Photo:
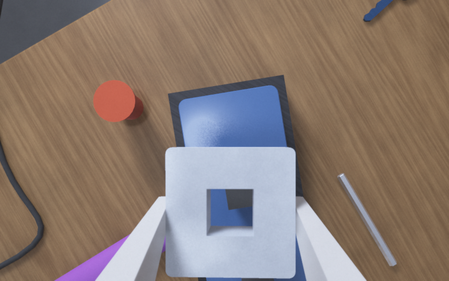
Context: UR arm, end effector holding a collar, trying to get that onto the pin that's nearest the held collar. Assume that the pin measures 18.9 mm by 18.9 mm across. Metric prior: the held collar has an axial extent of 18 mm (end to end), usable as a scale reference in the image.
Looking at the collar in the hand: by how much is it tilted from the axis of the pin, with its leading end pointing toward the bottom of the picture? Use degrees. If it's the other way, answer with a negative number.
-0.1

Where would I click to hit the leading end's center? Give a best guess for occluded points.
(231, 204)

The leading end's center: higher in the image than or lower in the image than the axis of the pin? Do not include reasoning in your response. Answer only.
lower

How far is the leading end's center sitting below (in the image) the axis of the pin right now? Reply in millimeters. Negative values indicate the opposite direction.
4

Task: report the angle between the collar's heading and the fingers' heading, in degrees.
21.4 degrees

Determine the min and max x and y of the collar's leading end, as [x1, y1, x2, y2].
[174, 147, 289, 263]

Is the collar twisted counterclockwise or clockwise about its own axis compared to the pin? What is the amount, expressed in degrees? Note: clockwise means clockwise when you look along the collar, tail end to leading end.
clockwise, 9.3 degrees

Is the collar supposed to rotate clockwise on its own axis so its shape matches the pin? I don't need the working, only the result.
no

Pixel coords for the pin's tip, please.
(243, 189)

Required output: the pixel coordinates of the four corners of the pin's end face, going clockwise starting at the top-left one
(222, 174), (258, 168), (263, 204), (228, 210)

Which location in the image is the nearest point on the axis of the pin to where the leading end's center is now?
(245, 195)

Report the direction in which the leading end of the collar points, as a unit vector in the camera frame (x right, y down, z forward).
[0.04, 0.00, 1.00]

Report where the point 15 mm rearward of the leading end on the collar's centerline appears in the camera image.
(230, 211)

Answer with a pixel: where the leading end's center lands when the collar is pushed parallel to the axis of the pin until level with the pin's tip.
(231, 197)

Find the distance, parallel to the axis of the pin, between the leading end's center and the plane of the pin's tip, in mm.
Unclear when looking along the axis: probably 16 to 35 mm. A side view would settle it.
